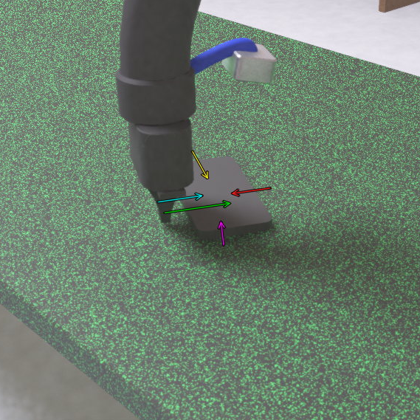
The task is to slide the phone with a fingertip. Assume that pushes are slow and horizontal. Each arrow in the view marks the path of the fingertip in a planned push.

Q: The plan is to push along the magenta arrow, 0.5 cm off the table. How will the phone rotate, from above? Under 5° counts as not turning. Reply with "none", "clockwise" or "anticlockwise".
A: none
